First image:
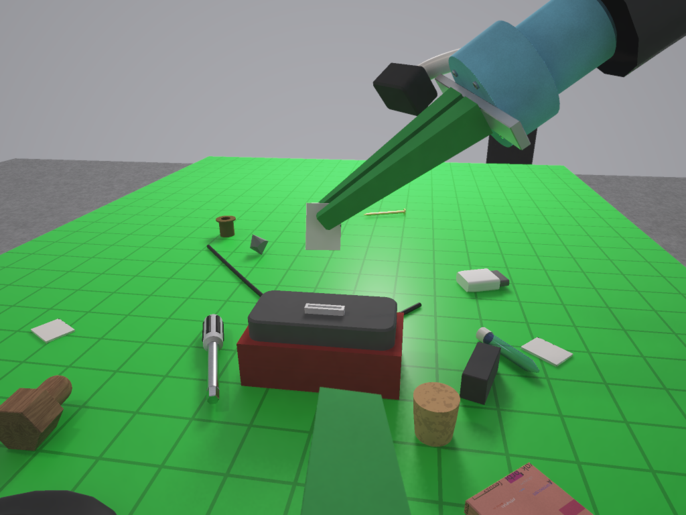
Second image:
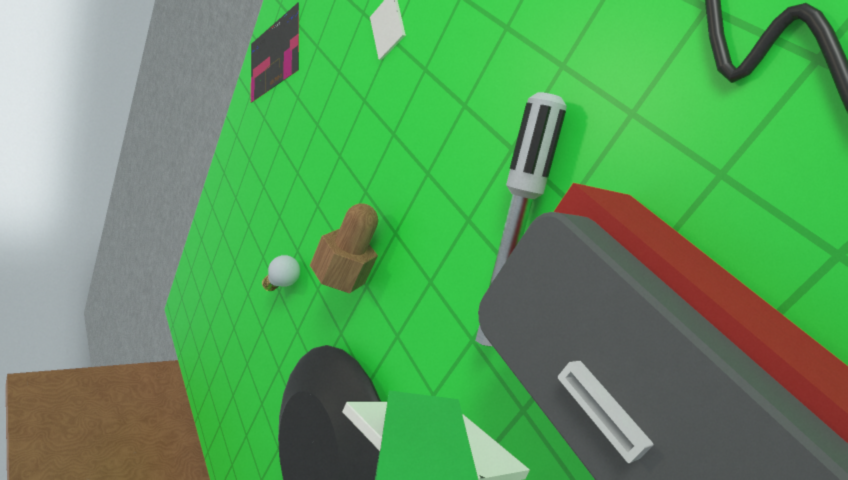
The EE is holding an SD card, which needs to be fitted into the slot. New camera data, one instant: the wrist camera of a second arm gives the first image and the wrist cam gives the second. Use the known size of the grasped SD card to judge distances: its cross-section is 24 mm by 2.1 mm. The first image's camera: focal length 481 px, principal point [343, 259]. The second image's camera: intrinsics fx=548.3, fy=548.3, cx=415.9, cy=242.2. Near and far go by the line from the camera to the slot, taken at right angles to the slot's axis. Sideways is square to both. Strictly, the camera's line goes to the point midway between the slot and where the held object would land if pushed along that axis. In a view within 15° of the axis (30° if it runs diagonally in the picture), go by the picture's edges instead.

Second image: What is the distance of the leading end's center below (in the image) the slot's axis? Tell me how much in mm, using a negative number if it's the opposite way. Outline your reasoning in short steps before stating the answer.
Leading end at [484, 437], slot at [597, 410]
Gap along the axis ≈ 44.2 mm
Pushed straight in, it lands at [597, 408]
Its miss has a component of 1.2 px toward the top of the picture
Scale that way ≈ 4.01 px/mm
Offset = 1.2 / 4.01 = 0.3 mm
So: -0.3

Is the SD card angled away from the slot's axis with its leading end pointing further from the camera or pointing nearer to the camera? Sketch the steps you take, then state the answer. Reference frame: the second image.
Leading end at [484, 437]
10 mm back along its center line: [457, 440]
If it were straight, that would be at [451, 446]
The difference has a component of 6.6 px nearer to the camera
At about 3.3 px/mm, that's 6.6 / 3.3 = 2.0 mm
Its tail end leans asin(2.0 / 10) = 12° that way, so its leading end points further from the camera
So: Further

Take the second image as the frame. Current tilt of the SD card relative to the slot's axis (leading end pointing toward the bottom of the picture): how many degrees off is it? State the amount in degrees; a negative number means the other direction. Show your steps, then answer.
Leading end at [484, 437]
10 mm back along its center line: [457, 440]
If it were straight, that would be at [451, 446]
The difference has a component of 4.5 px toward the top of the picture
At about 5.25 px/mm, that's 4.5 / 5.25 = 0.9 mm
Its tail end leans asin(0.9 / 10) = 5° that way, so its leading end points toward the bottom of the picture
So: 5

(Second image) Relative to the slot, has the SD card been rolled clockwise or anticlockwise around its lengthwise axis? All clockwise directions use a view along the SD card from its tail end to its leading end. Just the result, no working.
Anticlockwise

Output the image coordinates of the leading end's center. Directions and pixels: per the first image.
[322, 250]

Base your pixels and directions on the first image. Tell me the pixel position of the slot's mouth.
[324, 306]

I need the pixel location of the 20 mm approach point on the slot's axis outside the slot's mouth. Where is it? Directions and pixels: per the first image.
[324, 281]

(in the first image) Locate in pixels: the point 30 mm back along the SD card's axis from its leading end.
[324, 206]

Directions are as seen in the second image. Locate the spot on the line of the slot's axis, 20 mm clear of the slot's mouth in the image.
[552, 421]

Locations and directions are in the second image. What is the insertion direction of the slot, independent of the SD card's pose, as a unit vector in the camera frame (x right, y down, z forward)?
[0.76, 0.05, 0.64]

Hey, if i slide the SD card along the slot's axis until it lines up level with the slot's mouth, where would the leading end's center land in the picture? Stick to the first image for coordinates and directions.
[324, 306]

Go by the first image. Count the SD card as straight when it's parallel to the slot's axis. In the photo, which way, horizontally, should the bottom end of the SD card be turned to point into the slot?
Right
